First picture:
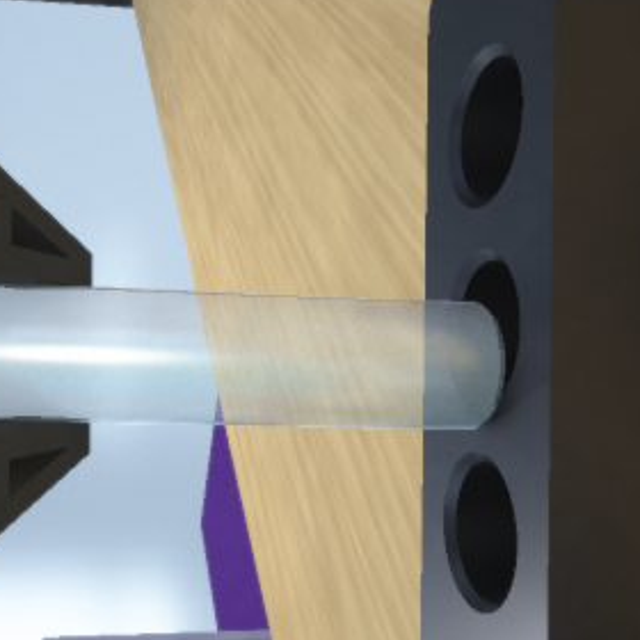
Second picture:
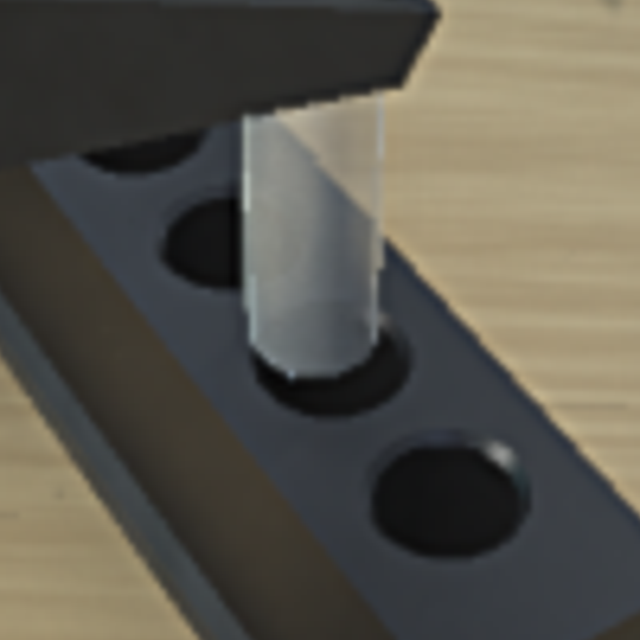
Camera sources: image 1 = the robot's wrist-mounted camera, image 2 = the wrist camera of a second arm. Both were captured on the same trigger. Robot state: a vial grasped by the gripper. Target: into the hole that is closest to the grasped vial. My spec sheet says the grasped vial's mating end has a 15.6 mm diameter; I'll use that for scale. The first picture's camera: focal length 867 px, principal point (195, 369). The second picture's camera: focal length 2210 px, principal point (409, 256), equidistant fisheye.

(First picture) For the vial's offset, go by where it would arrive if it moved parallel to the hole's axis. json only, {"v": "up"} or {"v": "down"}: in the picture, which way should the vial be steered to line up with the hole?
{"v": "up"}

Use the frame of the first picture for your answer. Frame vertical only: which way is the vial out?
Toward the bottom
